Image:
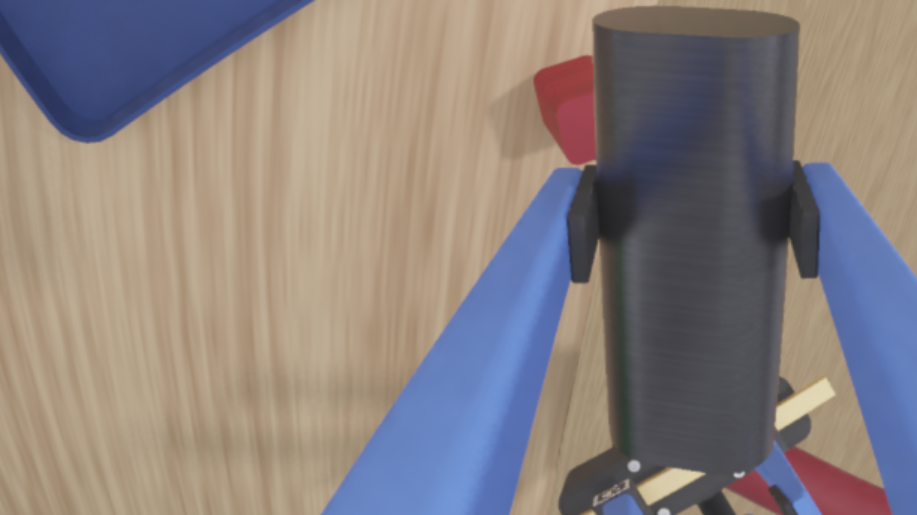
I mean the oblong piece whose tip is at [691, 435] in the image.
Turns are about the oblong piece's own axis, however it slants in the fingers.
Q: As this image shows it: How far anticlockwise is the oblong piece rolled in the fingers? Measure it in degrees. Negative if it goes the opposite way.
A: -13
